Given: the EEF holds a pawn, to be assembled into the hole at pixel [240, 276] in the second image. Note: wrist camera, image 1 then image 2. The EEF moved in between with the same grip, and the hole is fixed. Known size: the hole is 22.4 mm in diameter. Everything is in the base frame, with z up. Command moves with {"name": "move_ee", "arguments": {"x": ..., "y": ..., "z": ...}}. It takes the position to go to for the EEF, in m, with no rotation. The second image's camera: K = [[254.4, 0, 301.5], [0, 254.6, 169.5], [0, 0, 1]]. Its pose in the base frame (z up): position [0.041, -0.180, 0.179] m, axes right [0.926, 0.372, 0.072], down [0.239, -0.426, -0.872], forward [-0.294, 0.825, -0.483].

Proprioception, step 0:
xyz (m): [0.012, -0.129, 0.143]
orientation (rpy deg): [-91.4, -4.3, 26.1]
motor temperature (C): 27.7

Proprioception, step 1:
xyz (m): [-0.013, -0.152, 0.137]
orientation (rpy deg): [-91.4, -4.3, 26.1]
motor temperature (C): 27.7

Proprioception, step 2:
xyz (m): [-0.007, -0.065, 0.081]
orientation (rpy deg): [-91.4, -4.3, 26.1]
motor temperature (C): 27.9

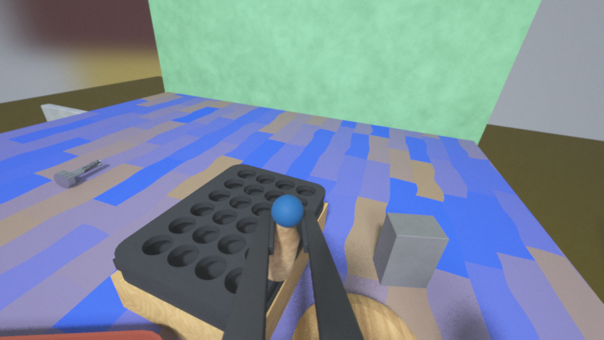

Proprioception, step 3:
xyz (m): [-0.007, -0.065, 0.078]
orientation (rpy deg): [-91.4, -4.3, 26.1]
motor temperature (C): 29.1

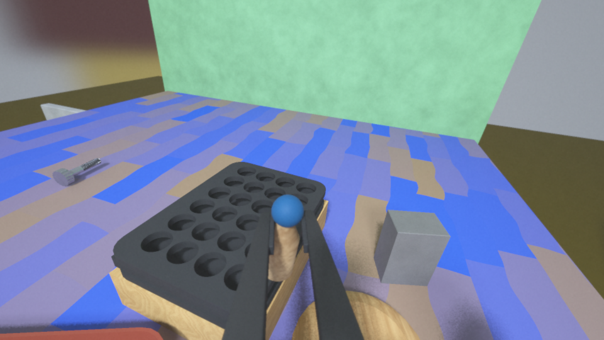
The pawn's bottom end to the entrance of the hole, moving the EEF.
{"name": "move_ee", "arguments": {"x": -0.030, "y": -0.076, "z": 0.070}}
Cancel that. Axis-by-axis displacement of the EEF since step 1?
[0.006, 0.087, -0.059]
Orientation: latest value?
[-91.4, -4.3, 26.1]
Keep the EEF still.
{"name": "move_ee", "arguments": {"x": -0.007, "y": -0.065, "z": 0.078}}
